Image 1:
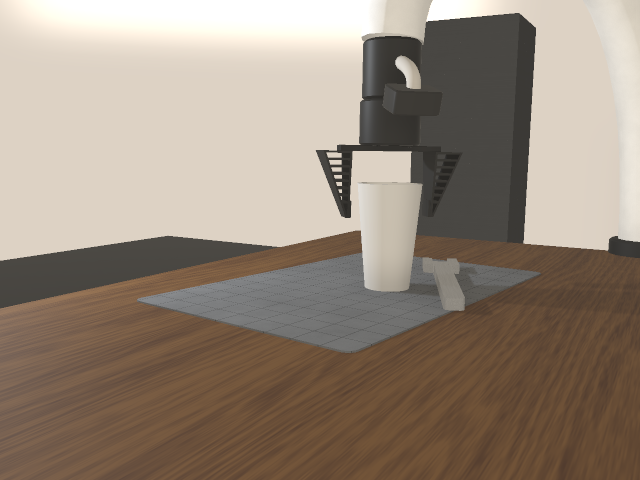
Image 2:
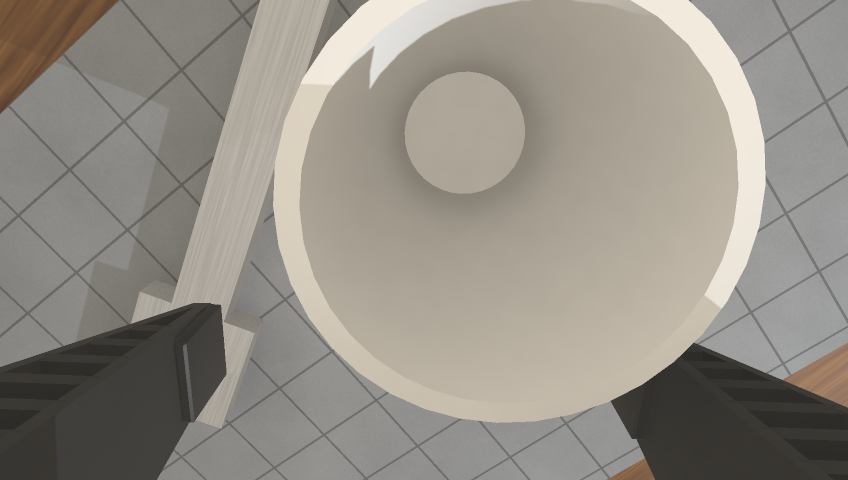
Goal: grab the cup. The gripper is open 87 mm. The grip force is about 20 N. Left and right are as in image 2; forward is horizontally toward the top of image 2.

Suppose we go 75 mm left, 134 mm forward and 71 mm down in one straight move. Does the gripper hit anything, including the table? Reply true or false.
true
